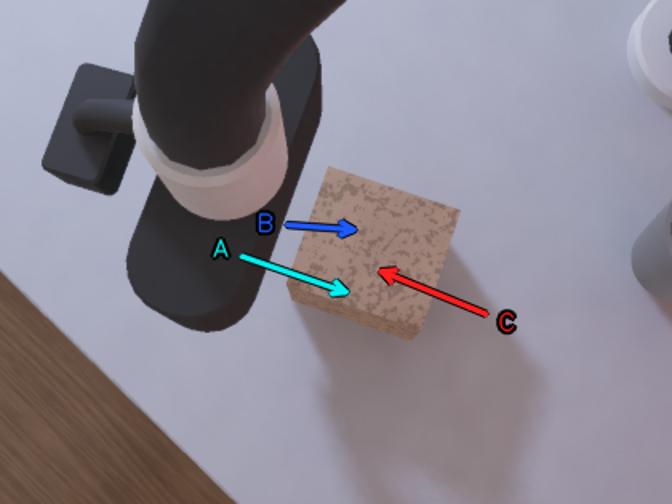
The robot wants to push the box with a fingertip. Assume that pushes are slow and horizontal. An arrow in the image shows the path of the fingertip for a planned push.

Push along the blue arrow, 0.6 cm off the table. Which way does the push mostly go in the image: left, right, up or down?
right

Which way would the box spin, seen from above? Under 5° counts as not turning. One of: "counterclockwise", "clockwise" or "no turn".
clockwise
